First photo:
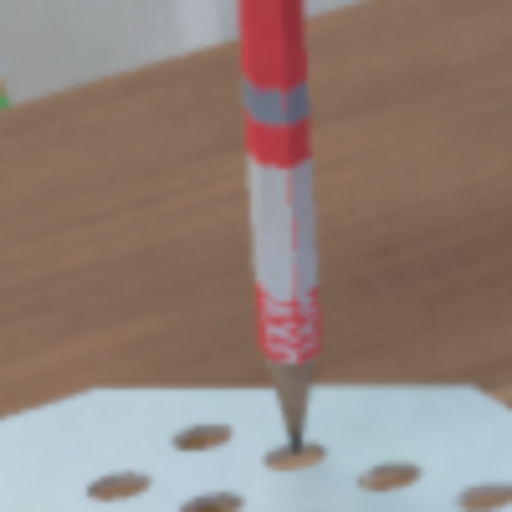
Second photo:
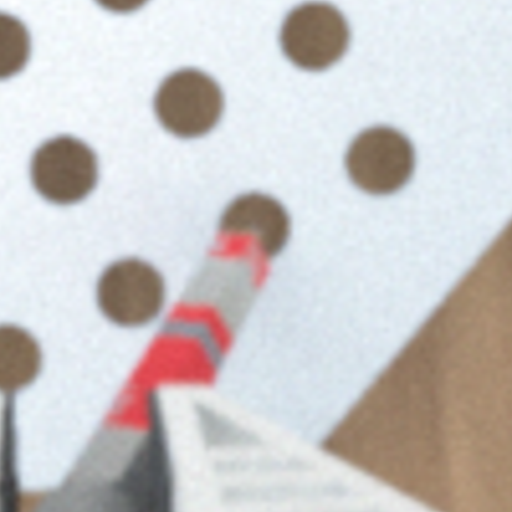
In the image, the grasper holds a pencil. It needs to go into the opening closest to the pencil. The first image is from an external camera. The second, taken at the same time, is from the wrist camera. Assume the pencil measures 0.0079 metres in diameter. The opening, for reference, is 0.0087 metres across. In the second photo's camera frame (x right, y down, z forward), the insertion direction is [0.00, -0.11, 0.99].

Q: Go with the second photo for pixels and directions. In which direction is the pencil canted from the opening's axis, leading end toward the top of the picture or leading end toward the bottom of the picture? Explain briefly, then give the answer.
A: Leading end at (255, 229)
50 mm back along its center line: (184, 356)
If it were straight, that would be at (308, 309)
The difference has a component of 50.5 px toward the bottom of the picture
At about 10.63 px/mm, that's 50.5 / 10.63 = 4.8 mm
Its rear end leans asin(4.8 / 50) = 6° that way, so its leading end points toward the top of the picture
=> Up

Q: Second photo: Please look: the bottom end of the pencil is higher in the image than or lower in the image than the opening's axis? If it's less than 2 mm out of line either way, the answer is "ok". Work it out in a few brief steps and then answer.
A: Leading end at (255, 229), opening at (255, 227)
Gap along the axis ≈ 0.2 mm
Pushed straight in, it lands at (254, 229)
Its miss has a component of 2.3 px toward the bottom of the picture
Scale that way ≈ 8.46 px/mm
Offset = 2.3 / 8.46 = 0.3 mm
=> ok

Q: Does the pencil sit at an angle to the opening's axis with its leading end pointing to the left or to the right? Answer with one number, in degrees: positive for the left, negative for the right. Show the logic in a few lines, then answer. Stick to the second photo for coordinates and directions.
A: Leading end at (255, 229)
50 mm back along its center line: (184, 356)
If it were straight, that would be at (308, 309)
The difference has a component of 122.1 px to the left
At about 10.8 px/mm, that's 122.1 / 10.8 = 11.3 mm
Its rear end leans asin(11.3 / 50) = 13° that way, so its leading end points to the right
=> -13

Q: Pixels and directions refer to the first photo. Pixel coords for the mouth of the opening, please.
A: (294, 456)

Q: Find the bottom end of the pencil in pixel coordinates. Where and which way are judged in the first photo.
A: (296, 454)

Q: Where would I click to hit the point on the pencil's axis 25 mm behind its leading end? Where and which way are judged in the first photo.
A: (287, 290)

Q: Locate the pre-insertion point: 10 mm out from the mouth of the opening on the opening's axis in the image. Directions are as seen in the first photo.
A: (277, 386)

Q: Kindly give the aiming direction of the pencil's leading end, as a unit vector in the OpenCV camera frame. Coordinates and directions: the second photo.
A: [0.23, -0.20, 0.95]

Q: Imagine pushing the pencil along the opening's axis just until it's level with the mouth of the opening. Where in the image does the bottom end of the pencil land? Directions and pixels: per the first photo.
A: (296, 456)

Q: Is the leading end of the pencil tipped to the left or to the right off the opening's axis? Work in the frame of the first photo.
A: Left

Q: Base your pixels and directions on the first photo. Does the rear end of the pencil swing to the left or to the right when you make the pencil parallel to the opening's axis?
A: Left
